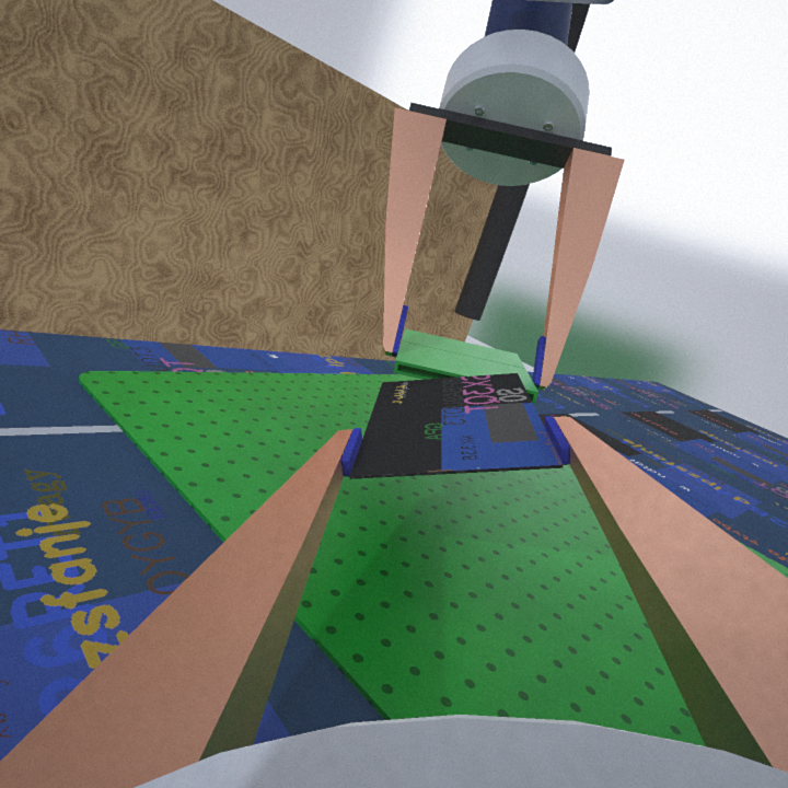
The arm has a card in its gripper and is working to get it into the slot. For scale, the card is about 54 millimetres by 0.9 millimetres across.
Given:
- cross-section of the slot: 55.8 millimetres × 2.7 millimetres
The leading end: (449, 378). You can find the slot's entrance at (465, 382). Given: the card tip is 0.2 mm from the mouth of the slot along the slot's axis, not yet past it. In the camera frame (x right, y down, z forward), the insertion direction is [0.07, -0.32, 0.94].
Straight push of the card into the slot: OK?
Not yet. Roll the card 17 deg clockwise, as seen from its back end. Move the card 6.3 mm to the right and 2.5 mm further from the camera. Then push it straight in.

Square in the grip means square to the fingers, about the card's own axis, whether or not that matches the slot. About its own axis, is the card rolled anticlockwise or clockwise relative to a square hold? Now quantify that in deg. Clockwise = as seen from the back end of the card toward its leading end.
0 deg
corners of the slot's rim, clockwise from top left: (398, 364), (534, 394), (532, 400), (396, 370)
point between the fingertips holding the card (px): (452, 429)
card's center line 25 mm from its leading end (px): (450, 397)
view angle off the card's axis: 16 deg
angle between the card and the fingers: 0 deg
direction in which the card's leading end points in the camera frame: [0.07, -0.32, 0.95]
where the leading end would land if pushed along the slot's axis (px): (449, 378)
